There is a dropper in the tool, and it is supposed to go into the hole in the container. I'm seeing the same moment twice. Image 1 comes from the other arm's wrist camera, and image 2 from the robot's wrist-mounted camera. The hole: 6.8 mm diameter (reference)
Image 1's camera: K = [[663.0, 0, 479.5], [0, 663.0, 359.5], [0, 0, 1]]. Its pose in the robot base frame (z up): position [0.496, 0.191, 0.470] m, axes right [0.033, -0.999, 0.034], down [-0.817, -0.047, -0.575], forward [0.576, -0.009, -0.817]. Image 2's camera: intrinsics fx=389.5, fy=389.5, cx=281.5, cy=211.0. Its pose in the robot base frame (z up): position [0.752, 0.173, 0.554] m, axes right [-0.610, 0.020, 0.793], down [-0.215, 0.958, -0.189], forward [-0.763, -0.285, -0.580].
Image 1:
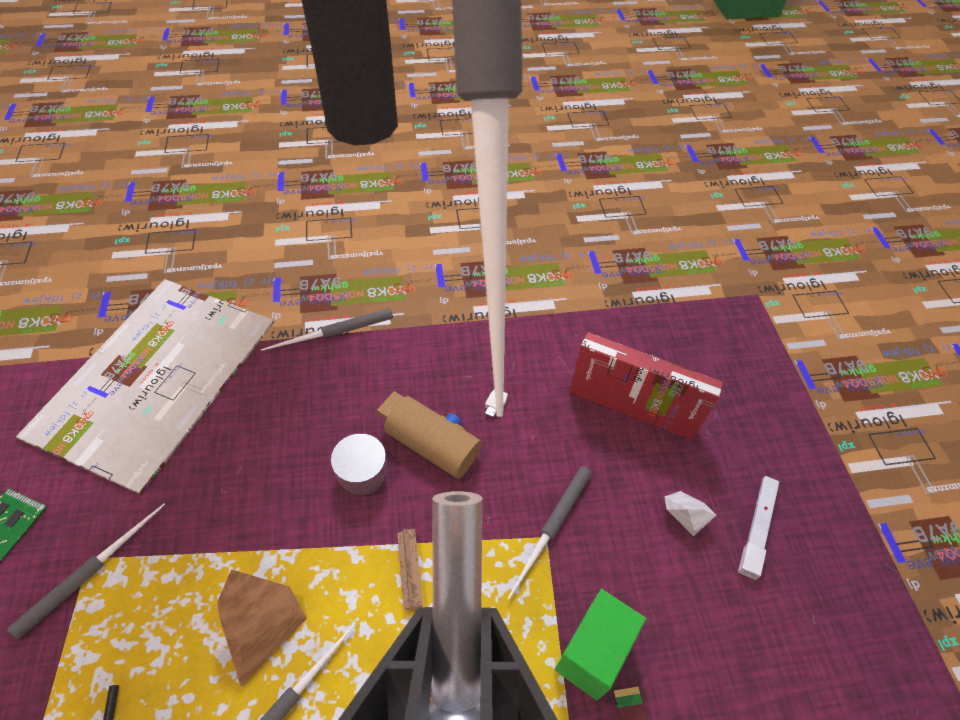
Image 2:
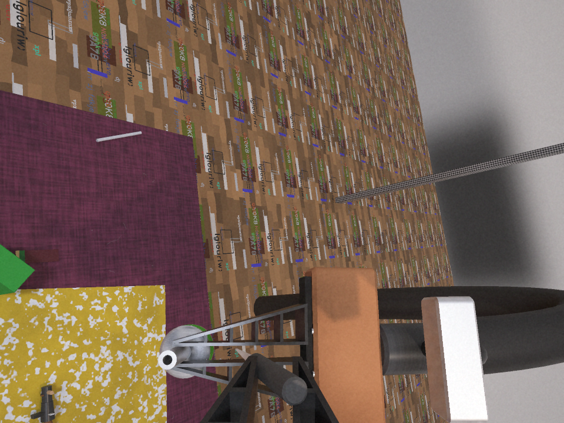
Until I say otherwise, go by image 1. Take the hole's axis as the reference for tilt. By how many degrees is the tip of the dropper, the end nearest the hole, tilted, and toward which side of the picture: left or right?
3° to the right
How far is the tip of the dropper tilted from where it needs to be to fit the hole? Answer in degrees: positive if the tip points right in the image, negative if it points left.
+3°
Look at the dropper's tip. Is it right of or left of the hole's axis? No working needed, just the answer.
Right
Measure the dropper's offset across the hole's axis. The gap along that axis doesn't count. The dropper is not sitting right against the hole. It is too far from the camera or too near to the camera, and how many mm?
Too near to the camera, by 51.4 mm.
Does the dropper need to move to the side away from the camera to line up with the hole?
Yes
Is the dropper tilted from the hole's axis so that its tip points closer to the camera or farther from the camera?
Farther
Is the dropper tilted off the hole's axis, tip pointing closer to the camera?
No
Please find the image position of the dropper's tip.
(499, 415)
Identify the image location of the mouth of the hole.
(457, 498)
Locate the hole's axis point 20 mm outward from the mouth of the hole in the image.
(457, 422)
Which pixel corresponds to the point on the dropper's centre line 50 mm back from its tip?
(490, 122)
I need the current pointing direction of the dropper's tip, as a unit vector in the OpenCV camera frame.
[0.04, 0.94, 0.34]
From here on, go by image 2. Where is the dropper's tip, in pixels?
(236, 349)
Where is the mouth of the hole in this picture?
(167, 359)
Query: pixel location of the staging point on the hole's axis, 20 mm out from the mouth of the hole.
(160, 363)
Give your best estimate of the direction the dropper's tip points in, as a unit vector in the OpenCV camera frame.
[-0.30, 0.19, 0.93]
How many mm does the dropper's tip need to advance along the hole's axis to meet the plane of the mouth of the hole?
30.2 mm
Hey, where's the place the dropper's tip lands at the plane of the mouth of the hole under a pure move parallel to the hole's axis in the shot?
(239, 345)
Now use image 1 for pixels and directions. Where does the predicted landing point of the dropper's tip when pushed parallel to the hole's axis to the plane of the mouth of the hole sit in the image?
(498, 577)
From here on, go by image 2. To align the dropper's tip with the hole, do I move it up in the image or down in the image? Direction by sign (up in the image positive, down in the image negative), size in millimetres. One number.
-9.9
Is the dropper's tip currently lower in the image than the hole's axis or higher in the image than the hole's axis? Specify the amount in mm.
Higher, 9.9 mm
